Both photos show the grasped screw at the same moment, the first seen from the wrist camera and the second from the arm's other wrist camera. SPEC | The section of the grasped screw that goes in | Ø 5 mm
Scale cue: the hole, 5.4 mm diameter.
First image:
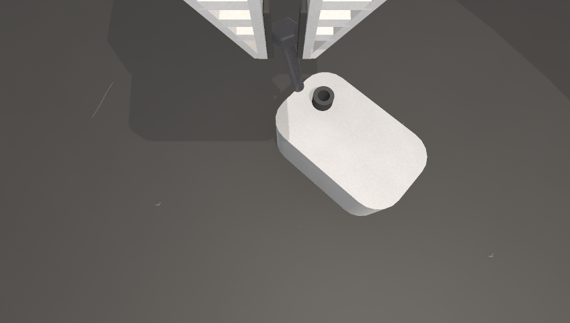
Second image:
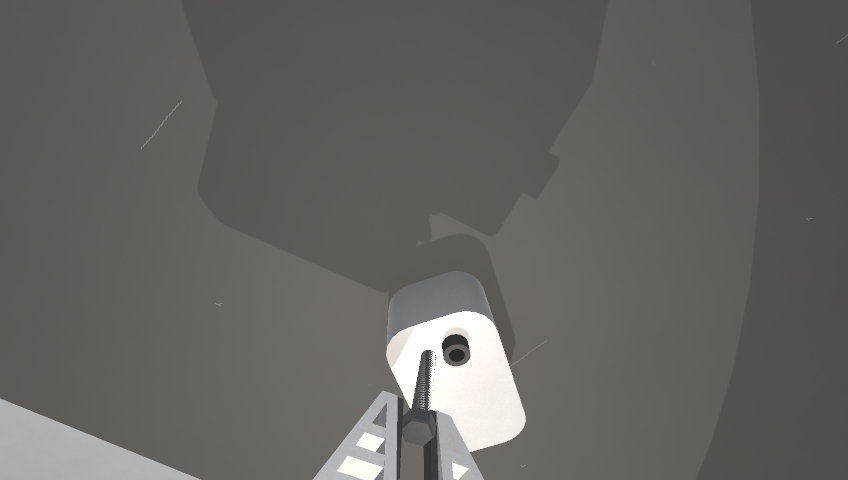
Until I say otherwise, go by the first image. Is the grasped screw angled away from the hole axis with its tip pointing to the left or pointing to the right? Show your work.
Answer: Tip at [298, 87]
30 mm back along its center line: [286, 36]
If it were straight, that would be at [302, 37]
The difference has a component of 16.5 px to the left
At about 3.15 px/mm, that's 16.5 / 3.15 = 5.2 mm
Its tail end leans asin(5.2 / 30) = 10° that way, so its tip points to the right
So: right

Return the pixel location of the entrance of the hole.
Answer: [323, 95]

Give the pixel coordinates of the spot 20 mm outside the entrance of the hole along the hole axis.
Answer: [330, 68]

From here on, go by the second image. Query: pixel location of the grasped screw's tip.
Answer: [428, 356]

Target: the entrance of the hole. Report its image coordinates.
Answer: [456, 355]

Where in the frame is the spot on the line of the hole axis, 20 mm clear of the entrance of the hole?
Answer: [464, 399]

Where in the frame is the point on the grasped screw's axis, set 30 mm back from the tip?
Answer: [418, 422]

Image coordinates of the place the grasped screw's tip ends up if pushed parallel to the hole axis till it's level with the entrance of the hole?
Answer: [427, 342]

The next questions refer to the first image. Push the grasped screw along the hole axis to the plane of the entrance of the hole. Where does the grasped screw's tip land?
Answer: [297, 95]
